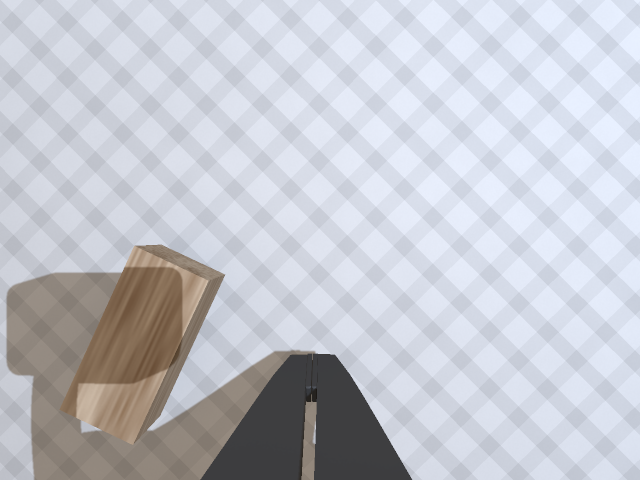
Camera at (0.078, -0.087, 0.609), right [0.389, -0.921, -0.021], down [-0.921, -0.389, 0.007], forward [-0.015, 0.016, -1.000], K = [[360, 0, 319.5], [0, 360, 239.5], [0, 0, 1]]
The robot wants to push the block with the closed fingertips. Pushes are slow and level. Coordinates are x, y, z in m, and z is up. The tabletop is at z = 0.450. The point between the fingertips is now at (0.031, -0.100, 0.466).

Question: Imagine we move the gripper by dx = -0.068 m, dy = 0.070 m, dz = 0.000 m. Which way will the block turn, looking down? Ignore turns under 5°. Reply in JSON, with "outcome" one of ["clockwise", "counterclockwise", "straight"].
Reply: {"outcome": "clockwise"}

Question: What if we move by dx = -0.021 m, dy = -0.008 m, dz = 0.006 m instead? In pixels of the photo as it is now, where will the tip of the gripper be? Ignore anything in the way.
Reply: (309, 424)

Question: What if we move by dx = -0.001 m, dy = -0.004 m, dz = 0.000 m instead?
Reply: (321, 367)
